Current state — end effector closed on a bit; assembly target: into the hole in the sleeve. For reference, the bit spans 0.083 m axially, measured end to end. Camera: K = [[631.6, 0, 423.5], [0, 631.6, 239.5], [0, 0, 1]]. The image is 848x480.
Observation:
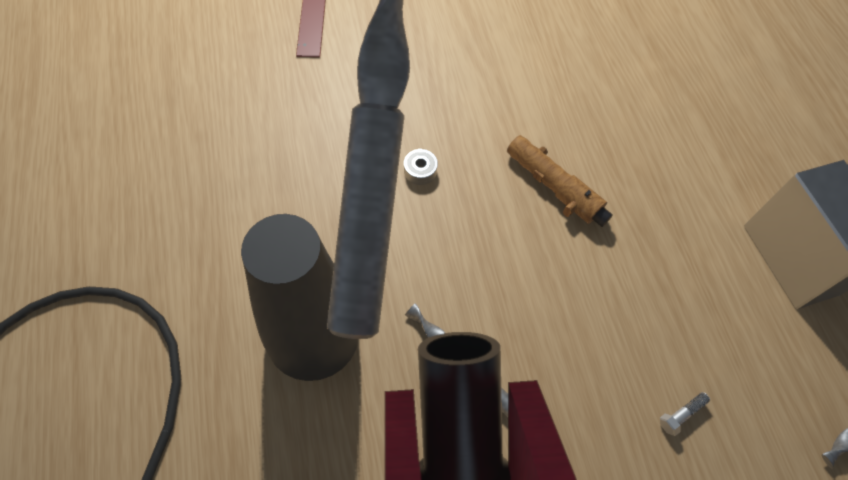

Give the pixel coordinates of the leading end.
(352, 334)

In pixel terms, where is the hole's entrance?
(459, 347)

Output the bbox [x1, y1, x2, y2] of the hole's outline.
[426, 334, 492, 360]

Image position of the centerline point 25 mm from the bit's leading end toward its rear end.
(370, 184)

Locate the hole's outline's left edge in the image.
(426, 349)

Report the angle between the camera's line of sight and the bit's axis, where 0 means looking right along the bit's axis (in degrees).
78

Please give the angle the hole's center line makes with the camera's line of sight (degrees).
67

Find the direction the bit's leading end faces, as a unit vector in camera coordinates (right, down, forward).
[-0.12, 0.99, 0.06]

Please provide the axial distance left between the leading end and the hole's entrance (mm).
3

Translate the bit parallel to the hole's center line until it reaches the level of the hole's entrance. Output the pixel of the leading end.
(353, 353)

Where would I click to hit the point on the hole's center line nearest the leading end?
(458, 327)

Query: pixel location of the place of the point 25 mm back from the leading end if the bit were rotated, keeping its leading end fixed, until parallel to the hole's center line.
(340, 184)

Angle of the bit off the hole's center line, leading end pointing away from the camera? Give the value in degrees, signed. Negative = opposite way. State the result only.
-9

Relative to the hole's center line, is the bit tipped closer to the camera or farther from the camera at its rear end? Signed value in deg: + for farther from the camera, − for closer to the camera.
+9

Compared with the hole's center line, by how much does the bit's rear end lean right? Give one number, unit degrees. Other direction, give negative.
+10

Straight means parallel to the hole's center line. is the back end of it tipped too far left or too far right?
right

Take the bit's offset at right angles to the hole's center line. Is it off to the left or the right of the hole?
left

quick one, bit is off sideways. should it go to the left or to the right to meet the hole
to the right
